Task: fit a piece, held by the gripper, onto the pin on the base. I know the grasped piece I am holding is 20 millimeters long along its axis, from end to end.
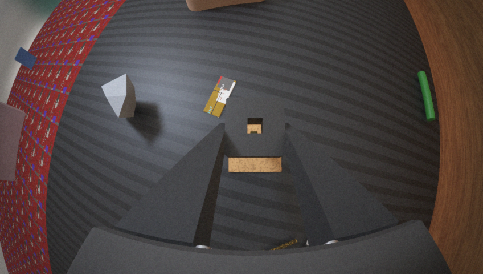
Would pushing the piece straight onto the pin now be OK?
Yes. It's lined up and straight, so slide it straight on.
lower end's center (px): (254, 131)
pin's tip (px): (253, 134)
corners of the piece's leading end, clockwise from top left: (228, 106), (279, 106), (281, 157), (227, 157)
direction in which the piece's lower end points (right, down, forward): [0.03, 0.18, 0.98]
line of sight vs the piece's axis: 13 deg
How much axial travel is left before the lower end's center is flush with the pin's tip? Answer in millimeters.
Hard to tell when looking along the axis: about 0 to 17 mm. A side view would settle it.
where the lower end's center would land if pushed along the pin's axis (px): (253, 133)
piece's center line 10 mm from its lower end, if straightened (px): (254, 128)
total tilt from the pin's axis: 0 deg
